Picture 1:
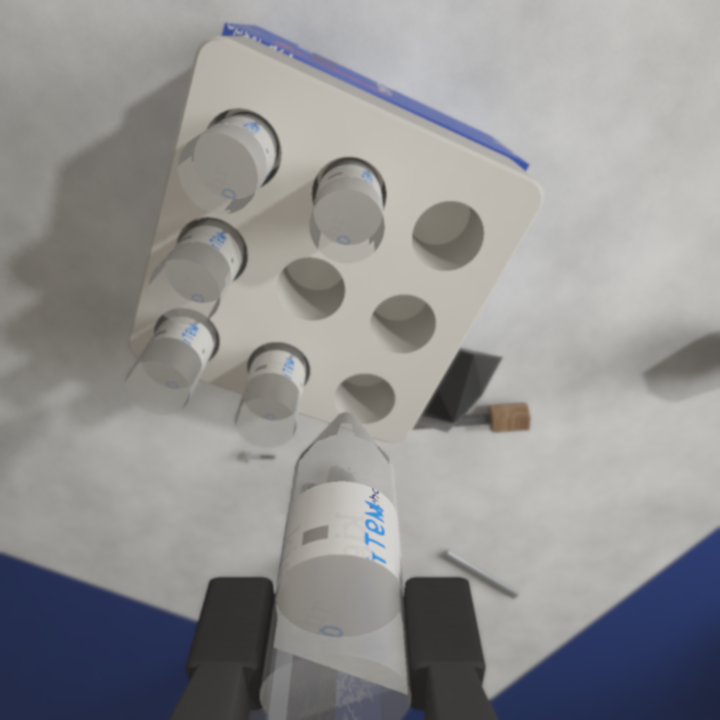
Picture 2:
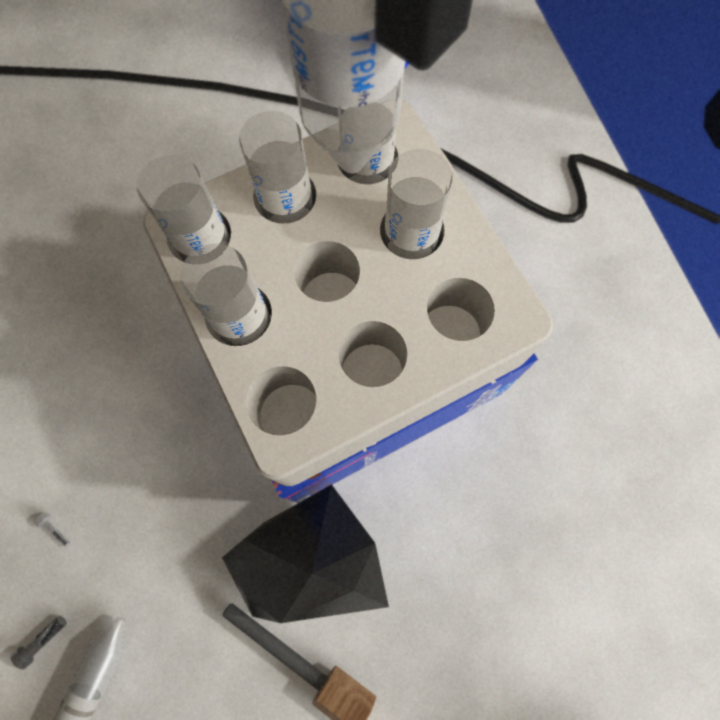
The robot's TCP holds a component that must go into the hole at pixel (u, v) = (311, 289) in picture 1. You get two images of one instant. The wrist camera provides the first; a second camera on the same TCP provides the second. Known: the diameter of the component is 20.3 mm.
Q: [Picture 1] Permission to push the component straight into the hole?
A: No. Shift the component 13.8 mm left and 2.3 mm to the far side. Then guide it straight in.

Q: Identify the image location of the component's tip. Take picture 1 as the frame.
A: [346, 421]

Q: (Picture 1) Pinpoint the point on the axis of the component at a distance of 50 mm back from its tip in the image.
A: [338, 619]

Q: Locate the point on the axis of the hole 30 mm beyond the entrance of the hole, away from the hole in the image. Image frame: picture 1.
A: [303, 329]

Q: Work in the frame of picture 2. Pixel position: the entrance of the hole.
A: [327, 271]

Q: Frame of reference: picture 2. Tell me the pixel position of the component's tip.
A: [352, 163]

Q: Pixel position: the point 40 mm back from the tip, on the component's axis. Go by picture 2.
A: [346, 16]

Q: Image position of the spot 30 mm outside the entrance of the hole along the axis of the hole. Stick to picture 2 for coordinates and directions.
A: [320, 230]

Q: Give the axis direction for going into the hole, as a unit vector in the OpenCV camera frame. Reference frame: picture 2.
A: [0.01, 0.28, 0.96]

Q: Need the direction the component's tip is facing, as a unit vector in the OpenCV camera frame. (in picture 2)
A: [0.01, 0.28, 0.96]

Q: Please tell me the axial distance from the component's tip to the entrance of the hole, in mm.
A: 76.7 mm

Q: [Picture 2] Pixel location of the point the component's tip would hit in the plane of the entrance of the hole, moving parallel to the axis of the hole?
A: [357, 292]

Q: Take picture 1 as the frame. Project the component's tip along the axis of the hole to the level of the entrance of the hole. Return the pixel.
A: [350, 288]
